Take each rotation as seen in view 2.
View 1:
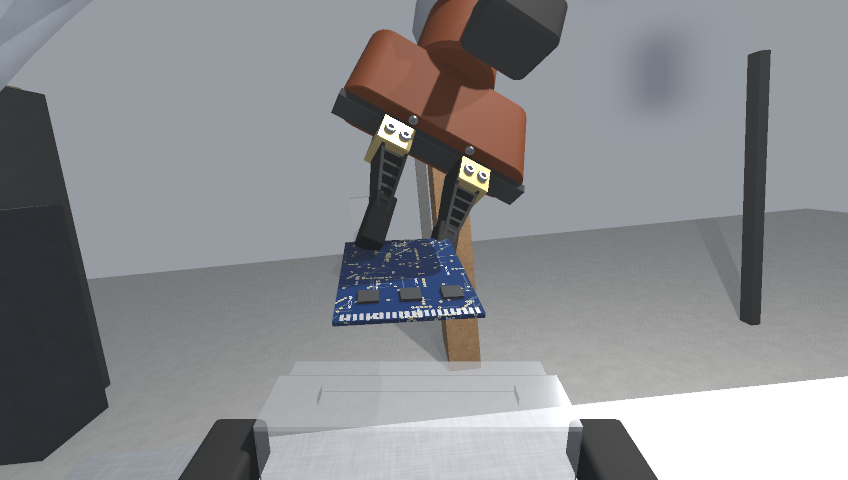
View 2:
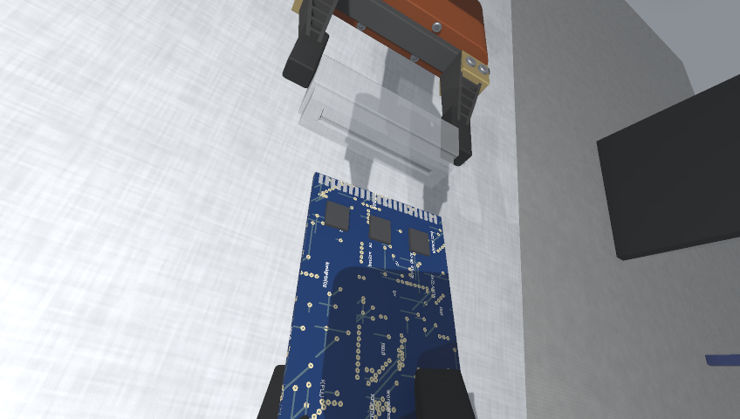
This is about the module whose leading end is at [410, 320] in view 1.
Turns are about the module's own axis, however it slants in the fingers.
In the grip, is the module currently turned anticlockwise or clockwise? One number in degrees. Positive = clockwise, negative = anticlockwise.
+28.1

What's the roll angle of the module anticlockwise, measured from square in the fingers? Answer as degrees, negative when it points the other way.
-28.1
